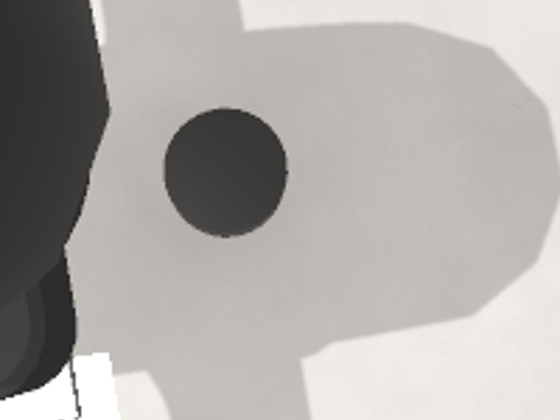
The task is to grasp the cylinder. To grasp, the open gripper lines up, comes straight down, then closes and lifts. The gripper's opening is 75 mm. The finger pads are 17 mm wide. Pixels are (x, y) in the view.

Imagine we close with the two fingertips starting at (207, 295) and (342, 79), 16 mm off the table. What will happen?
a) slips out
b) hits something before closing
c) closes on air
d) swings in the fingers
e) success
e
